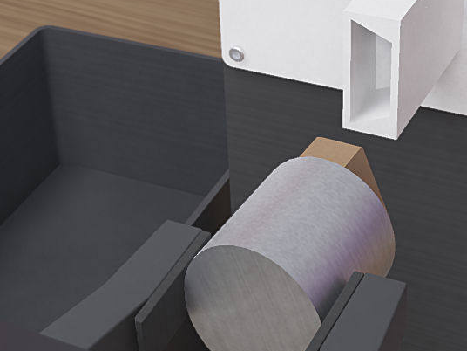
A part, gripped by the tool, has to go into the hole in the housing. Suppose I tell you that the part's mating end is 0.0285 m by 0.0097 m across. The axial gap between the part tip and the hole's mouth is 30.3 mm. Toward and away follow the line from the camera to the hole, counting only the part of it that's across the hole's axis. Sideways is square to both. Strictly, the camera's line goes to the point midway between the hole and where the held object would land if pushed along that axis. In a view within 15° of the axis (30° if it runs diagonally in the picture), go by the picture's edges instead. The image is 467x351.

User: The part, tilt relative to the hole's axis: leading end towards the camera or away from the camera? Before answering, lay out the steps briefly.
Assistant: Leading end at (359, 186)
50 mm back along its center line: (259, 309)
If it were straight, that would be at (265, 320)
The difference has a component of 4.6 px towards the camera
At about 3.33 px/mm, that's 4.6 / 3.33 = 1.4 mm
Its rear end leans asin(1.4 / 50) = 2° that way, so its leading end points away from the camera
=> away

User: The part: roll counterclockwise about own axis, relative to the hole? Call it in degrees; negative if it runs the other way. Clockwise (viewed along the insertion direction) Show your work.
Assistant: Across its leading end, its midline runs from (339, 137) to (377, 234)
Matched to the hole, that would run from (360, 138) to (357, 232)
So it's rolled about 23° counterclockwise
=> +23

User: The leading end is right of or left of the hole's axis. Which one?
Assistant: right

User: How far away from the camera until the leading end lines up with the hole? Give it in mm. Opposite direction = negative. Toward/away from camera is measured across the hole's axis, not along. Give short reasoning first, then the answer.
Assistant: Leading end at (359, 186), hole at (370, 76)
Gap along the axis ≈ 30.3 mm
Pushed straight in, it lands at (406, 119)
Its miss has a component of 14.7 px away from the camera
Scale that way ≈ 3.33 px/mm
Offset = 14.7 / 3.33 = 4.4 mm
=> -4.4

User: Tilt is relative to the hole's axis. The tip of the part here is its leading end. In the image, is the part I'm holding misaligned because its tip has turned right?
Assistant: Yes

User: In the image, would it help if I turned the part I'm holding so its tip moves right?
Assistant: No

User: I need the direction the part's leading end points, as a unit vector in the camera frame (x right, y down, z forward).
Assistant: [0.53, -0.49, 0.70]
